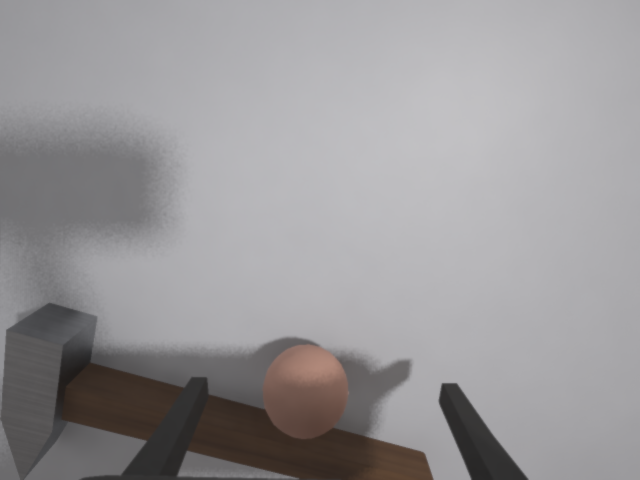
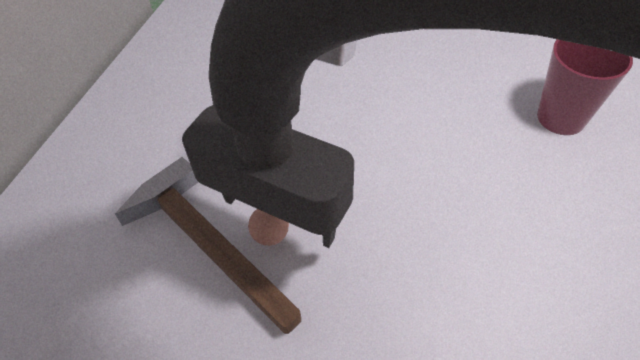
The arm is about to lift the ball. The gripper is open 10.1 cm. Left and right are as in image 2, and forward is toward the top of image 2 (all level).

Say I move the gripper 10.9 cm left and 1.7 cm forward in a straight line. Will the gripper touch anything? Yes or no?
Yes
